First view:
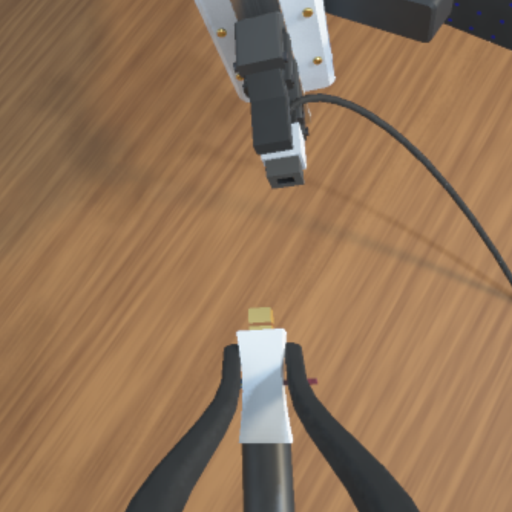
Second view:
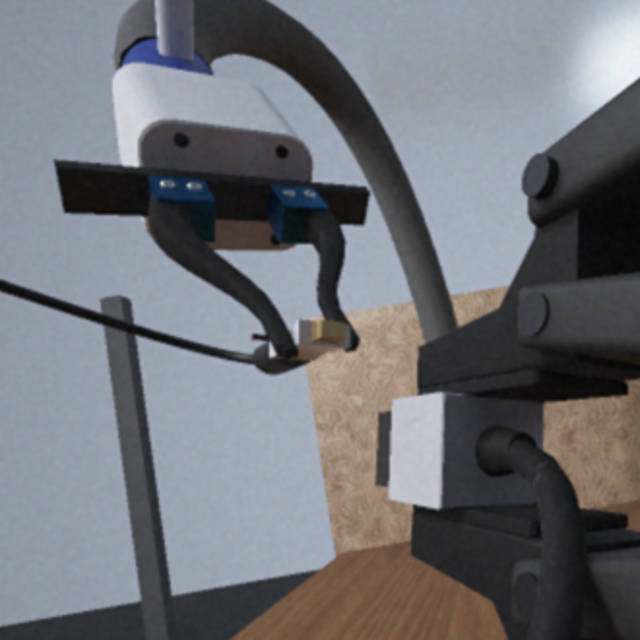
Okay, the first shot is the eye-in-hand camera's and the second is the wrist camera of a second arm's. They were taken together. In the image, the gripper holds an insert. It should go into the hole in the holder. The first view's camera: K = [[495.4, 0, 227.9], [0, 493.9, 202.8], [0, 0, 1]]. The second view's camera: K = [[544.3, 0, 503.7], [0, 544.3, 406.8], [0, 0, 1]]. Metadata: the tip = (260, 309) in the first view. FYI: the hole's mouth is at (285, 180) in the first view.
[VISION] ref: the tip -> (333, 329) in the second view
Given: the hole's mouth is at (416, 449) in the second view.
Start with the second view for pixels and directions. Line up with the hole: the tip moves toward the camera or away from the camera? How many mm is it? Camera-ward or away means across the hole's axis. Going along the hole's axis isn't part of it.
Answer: Toward, 16 mm

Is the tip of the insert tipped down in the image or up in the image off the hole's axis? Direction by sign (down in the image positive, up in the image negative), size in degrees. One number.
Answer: 0

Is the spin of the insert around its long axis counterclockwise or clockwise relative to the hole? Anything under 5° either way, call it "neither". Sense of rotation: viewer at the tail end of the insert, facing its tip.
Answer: neither

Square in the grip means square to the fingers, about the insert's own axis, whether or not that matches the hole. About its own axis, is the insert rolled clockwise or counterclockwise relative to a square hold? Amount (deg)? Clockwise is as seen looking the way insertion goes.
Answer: Counterclockwise, 11°

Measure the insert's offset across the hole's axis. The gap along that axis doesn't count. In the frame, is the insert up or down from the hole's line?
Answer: It's up from the line in the frame.

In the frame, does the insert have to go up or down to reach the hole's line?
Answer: It has to go down in the frame.

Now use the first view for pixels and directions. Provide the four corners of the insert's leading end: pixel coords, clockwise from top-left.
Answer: (248, 308), (270, 306), (272, 310), (251, 311)

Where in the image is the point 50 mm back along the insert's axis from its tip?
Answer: (267, 483)

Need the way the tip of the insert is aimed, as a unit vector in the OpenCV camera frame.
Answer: [-0.01, -0.90, 0.43]

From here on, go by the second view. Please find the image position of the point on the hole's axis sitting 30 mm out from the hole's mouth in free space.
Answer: (352, 448)

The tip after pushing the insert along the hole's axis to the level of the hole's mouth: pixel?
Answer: (450, 273)

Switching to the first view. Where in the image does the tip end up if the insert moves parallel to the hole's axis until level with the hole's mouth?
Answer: (253, 145)

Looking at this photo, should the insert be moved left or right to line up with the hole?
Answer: It should be moved right.
